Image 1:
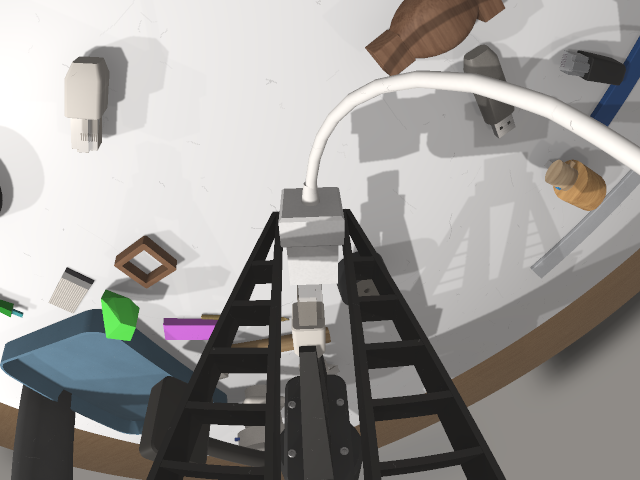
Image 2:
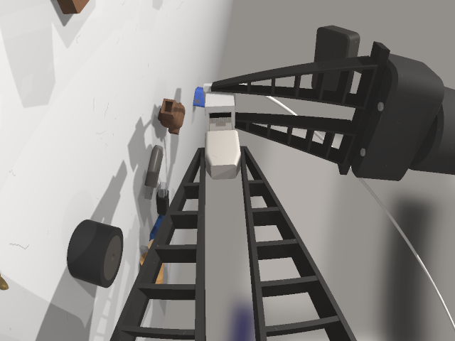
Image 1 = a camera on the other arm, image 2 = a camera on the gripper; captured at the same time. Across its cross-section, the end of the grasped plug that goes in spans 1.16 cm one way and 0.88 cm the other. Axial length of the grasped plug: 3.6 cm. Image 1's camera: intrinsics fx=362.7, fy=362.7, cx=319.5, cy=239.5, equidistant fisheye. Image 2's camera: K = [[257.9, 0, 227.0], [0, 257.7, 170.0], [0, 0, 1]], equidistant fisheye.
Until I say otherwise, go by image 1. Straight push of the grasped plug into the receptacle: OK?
Not yet. Move the grasped plug 3 mm to the right. Then slide it straight in.
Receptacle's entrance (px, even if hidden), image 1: (313, 268)
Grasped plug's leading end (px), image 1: (306, 286)
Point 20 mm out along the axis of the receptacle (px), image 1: (314, 308)
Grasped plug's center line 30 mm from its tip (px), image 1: (309, 339)
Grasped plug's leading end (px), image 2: (220, 122)
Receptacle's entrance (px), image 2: (220, 117)
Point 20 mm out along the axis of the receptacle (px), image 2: (221, 140)
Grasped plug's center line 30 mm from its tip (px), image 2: (223, 161)
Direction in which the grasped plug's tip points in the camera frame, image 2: [-0.06, -0.71, 0.70]
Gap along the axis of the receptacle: 8 mm
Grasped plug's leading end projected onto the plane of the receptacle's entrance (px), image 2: (220, 113)
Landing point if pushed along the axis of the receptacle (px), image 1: (305, 268)
